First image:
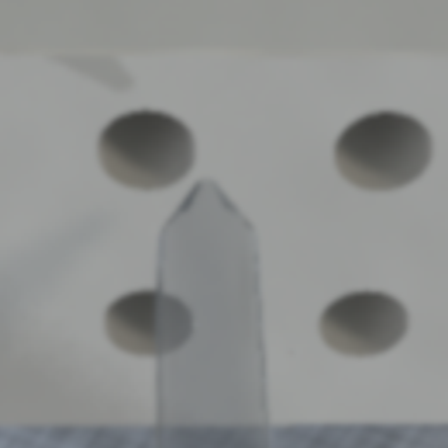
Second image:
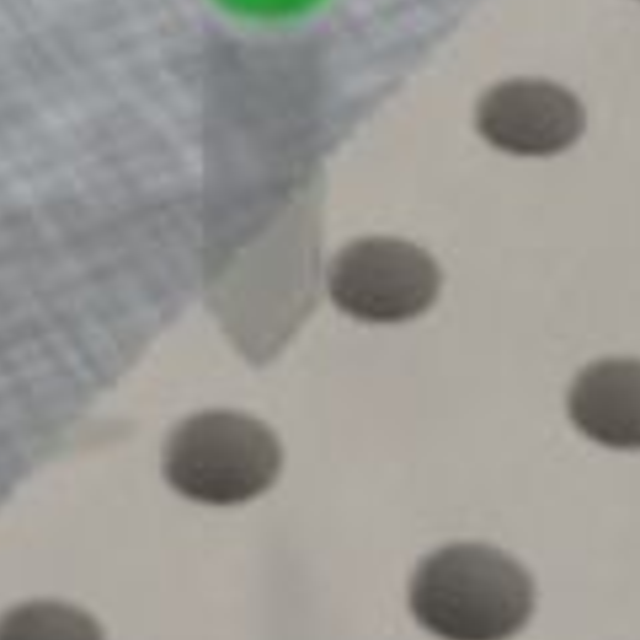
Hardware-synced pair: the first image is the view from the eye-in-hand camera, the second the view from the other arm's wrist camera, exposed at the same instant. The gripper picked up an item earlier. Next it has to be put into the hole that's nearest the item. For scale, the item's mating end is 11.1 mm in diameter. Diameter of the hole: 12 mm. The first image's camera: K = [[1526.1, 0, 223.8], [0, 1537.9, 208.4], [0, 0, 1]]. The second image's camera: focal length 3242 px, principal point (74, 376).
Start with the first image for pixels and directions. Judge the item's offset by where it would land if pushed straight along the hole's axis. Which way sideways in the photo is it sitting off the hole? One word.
right
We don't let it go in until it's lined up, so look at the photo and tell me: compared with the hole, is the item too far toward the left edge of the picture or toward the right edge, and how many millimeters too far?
Toward the right edge, 7.0 mm
